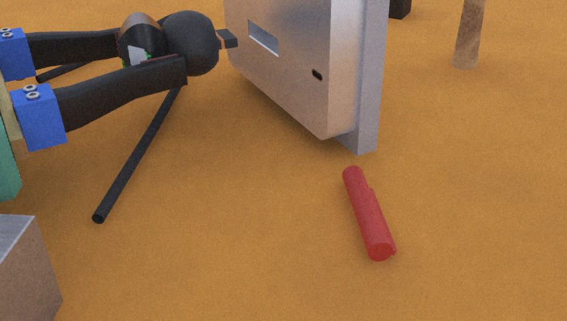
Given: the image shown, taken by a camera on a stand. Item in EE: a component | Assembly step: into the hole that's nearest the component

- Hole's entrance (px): (262, 37)
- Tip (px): (232, 37)
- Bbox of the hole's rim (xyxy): [248, 20, 277, 55]
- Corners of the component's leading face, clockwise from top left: (227, 28), (237, 38), (238, 46), (228, 36)
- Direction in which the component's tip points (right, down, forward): [0.96, -0.18, 0.21]
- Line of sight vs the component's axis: 81°
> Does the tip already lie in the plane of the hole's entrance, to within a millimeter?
No
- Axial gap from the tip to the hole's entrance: 16.3 mm
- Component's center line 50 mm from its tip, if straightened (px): (146, 56)
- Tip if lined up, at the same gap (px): (236, 43)
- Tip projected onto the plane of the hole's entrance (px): (258, 31)
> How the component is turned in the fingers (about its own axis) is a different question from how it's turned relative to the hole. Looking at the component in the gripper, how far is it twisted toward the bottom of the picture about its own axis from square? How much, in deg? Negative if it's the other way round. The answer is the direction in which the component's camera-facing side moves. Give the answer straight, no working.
-10
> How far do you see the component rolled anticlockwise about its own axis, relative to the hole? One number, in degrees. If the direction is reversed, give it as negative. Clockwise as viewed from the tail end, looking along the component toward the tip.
10
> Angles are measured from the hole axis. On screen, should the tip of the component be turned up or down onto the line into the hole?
up
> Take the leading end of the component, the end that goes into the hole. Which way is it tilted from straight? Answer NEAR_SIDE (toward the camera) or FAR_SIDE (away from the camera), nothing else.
NEAR_SIDE
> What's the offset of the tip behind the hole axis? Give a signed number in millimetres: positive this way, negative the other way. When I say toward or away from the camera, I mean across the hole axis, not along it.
4.0
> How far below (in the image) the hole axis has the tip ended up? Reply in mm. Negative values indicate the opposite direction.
-3.6
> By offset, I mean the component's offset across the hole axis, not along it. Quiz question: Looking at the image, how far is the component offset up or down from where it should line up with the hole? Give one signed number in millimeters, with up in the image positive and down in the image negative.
+3.6 mm
